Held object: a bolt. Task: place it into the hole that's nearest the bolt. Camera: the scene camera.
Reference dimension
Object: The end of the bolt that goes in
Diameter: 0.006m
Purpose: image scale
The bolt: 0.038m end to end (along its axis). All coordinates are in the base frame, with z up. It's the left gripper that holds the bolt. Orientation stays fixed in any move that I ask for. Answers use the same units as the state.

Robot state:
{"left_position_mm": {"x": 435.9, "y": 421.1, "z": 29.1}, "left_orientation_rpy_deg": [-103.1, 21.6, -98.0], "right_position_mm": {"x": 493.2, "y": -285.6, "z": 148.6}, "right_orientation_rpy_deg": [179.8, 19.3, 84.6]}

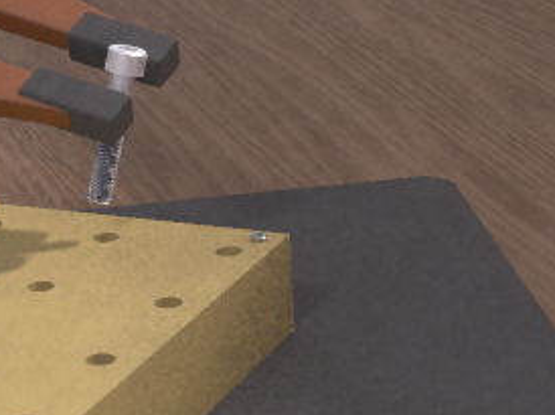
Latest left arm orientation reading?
[-103.1, 21.6, -98.0]

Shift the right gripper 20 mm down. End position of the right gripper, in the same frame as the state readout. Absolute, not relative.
{"x": 493.2, "y": -285.6, "z": 128.6}
